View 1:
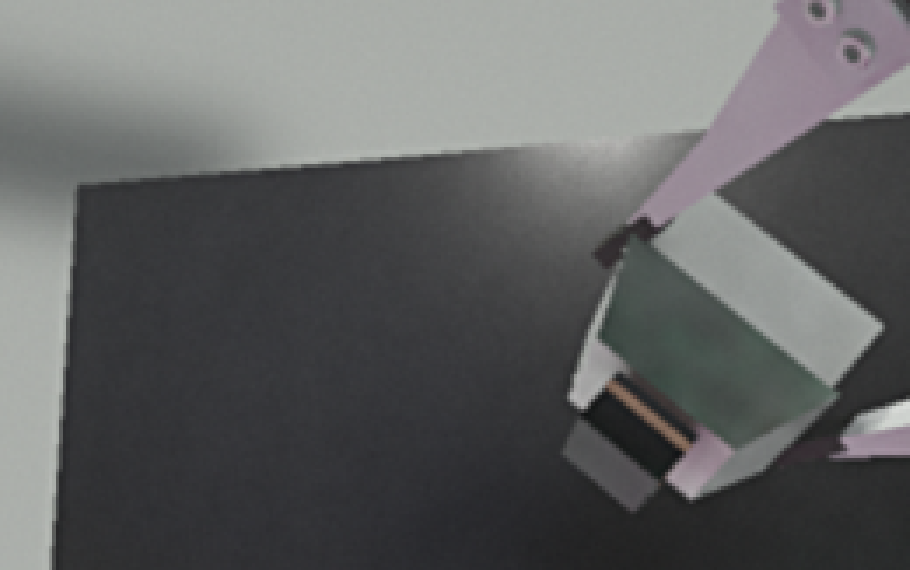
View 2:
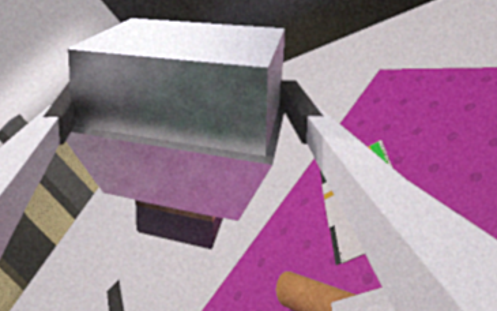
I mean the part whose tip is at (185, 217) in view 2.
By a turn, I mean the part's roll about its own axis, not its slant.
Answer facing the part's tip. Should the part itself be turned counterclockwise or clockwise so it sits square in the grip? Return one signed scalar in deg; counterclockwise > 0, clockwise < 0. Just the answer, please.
-18
